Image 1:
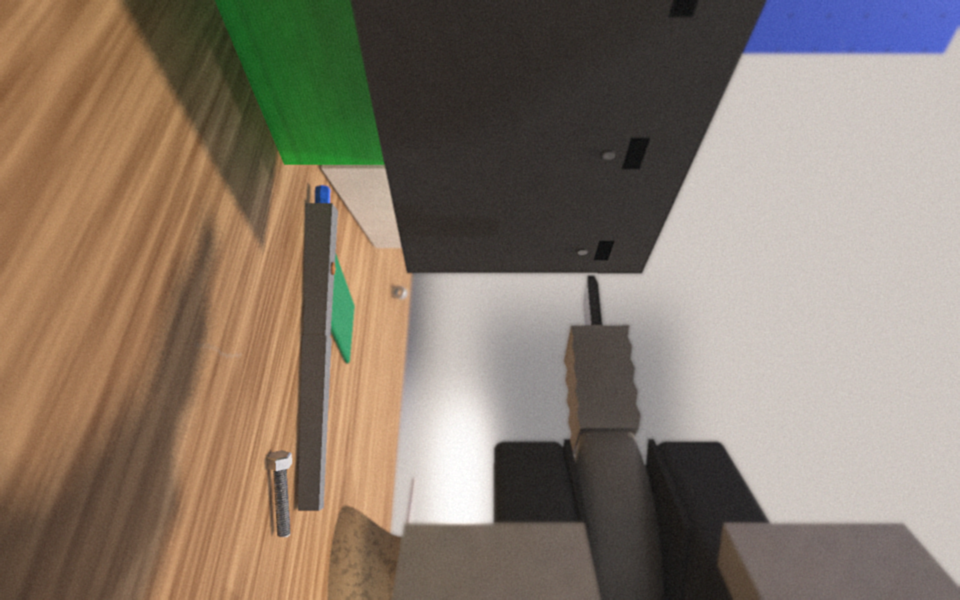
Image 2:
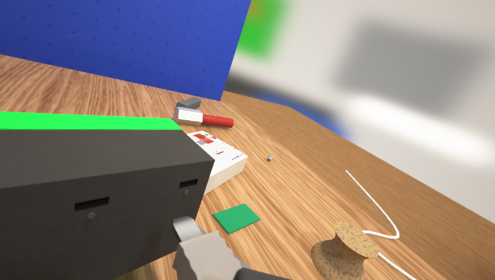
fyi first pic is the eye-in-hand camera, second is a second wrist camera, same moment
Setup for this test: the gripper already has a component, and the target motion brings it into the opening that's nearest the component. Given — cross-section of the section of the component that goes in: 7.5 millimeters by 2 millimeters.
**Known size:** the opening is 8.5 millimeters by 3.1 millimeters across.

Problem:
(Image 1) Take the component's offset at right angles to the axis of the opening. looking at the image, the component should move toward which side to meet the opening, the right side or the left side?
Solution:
the right side

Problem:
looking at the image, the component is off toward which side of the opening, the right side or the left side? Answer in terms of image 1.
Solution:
the left side

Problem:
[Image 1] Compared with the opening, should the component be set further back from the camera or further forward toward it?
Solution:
Further back

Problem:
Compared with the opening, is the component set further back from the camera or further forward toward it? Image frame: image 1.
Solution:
Further forward

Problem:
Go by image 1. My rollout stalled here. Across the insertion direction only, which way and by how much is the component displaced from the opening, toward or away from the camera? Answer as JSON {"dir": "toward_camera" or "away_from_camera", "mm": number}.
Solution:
{"dir": "toward_camera", "mm": 10}

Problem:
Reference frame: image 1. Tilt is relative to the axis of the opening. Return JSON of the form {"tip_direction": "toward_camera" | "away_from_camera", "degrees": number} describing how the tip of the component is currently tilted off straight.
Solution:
{"tip_direction": "away_from_camera", "degrees": 6}
